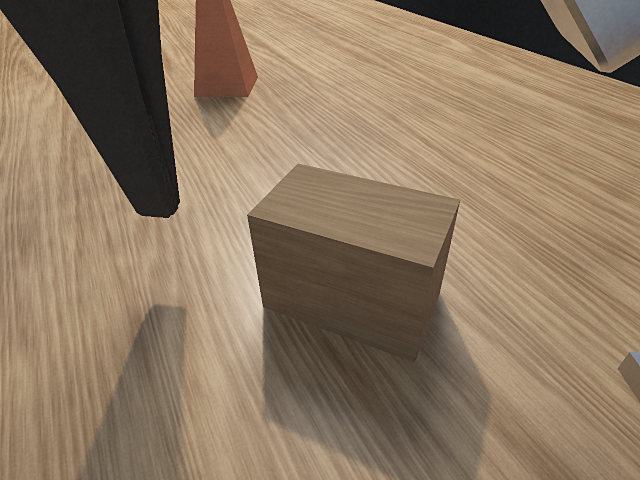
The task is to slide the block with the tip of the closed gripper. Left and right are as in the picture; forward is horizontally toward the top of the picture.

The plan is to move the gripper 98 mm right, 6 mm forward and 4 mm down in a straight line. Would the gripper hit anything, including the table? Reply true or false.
true
